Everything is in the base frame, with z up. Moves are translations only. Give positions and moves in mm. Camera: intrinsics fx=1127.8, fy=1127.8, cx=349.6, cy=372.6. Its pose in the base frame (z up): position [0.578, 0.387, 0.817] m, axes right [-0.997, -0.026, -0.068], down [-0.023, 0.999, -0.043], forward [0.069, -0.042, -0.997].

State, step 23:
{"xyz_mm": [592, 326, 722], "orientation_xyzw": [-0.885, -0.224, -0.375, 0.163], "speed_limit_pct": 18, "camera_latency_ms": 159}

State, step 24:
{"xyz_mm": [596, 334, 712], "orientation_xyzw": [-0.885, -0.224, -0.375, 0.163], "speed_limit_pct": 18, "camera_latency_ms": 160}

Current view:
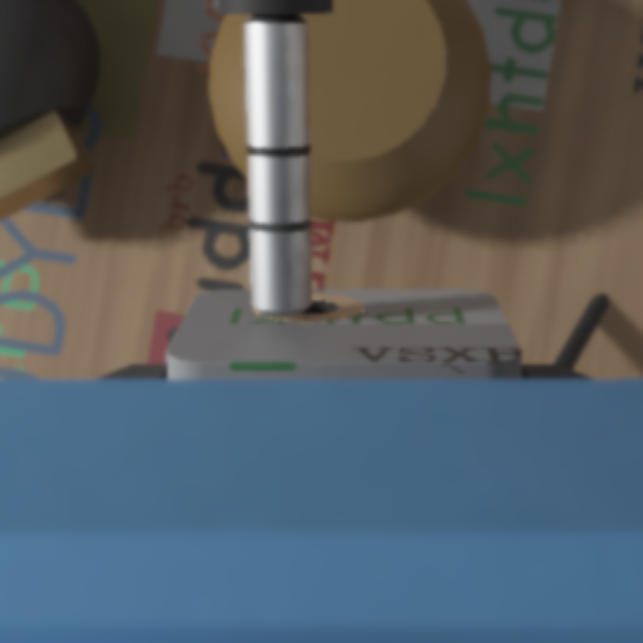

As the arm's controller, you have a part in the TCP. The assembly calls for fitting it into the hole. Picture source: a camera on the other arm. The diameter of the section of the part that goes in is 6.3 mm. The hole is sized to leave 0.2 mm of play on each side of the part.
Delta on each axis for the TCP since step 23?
[4, 8, -10]
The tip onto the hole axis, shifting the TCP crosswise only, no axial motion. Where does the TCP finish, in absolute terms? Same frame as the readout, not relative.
[594, 332, 708]
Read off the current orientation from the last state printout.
[-0.885, -0.224, -0.375, 0.163]
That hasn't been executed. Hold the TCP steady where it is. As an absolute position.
[596, 334, 712]
